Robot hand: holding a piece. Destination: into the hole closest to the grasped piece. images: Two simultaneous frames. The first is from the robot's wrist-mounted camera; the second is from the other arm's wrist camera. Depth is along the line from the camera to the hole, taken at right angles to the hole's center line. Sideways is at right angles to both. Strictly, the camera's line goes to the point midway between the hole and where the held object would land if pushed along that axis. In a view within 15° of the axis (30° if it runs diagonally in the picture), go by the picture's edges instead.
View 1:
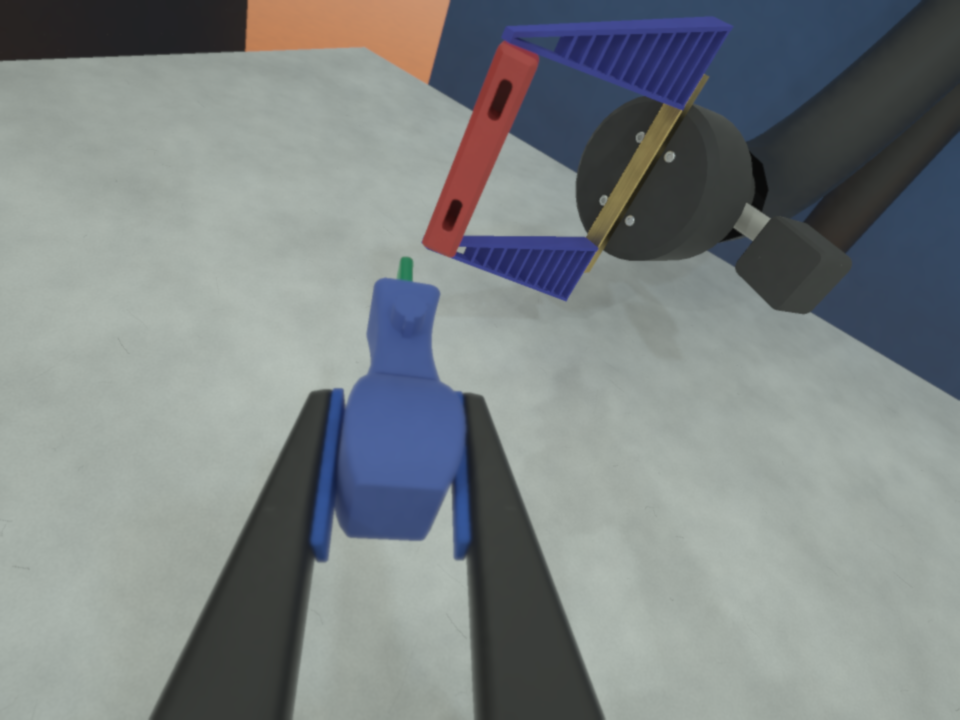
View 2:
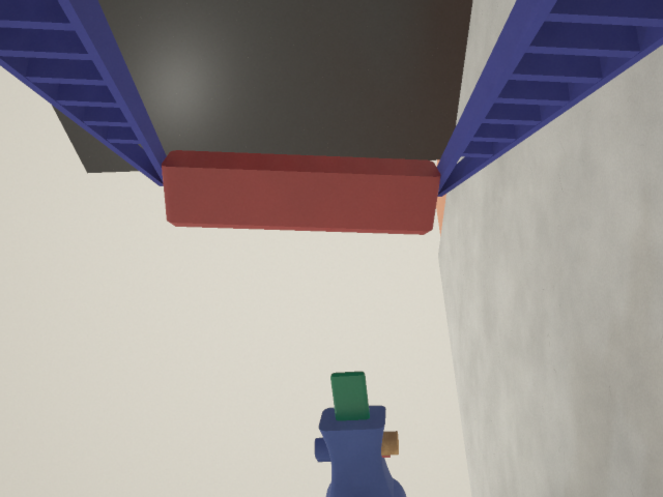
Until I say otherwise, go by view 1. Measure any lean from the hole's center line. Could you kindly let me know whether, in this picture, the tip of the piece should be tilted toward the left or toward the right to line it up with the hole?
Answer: The tip should be tilted toward the right.

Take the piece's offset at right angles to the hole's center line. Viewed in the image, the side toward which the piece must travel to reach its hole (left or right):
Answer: Right

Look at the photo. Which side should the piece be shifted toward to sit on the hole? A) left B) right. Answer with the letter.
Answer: B

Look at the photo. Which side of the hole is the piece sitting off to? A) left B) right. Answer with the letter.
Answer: A

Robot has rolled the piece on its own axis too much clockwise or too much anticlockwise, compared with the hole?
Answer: anticlockwise

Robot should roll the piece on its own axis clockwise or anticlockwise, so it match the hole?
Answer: clockwise

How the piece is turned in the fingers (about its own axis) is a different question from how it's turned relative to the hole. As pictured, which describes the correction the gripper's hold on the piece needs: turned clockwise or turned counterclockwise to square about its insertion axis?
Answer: It needs to be turned counterclockwise.

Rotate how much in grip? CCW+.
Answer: +8.0°

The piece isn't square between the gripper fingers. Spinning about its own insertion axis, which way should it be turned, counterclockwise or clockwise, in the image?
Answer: counterclockwise

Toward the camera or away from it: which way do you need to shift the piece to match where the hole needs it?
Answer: Away

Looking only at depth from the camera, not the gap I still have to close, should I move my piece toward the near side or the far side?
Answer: Toward the far side.

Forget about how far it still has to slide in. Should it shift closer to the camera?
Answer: No

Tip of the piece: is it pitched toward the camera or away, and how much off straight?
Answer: Toward, 8.2°

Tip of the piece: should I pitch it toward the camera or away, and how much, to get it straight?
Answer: Away, 8.2°
